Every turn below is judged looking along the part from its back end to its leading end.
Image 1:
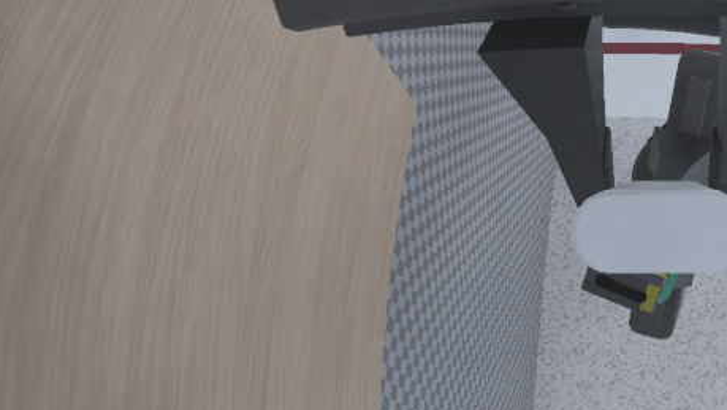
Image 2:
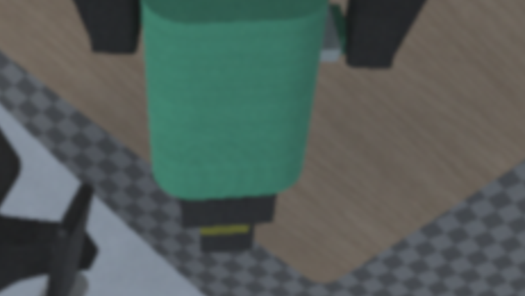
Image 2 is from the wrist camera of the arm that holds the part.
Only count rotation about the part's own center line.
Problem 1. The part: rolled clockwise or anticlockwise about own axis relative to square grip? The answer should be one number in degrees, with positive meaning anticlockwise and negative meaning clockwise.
+8.5
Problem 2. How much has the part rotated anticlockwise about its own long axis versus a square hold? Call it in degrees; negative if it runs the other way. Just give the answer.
+8.5
